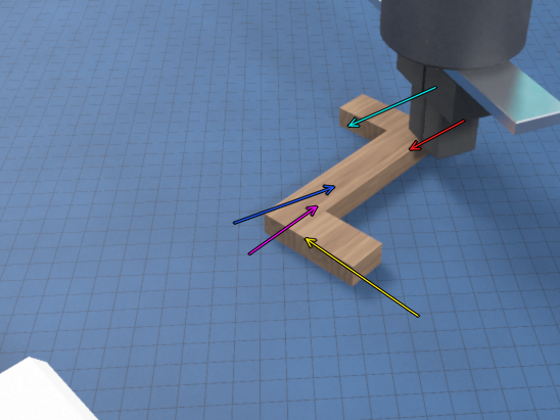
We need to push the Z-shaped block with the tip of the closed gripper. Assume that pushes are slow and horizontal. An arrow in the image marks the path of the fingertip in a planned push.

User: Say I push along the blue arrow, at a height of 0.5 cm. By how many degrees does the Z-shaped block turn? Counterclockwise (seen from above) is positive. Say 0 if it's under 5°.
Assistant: 7
